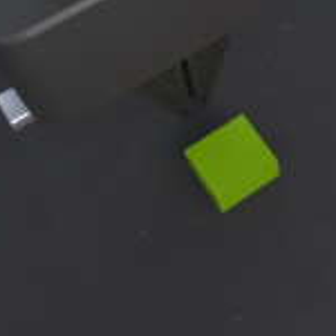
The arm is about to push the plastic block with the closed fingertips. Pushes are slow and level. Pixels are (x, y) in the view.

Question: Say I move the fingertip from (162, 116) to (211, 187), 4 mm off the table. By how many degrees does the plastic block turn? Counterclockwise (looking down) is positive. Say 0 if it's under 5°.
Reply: 30
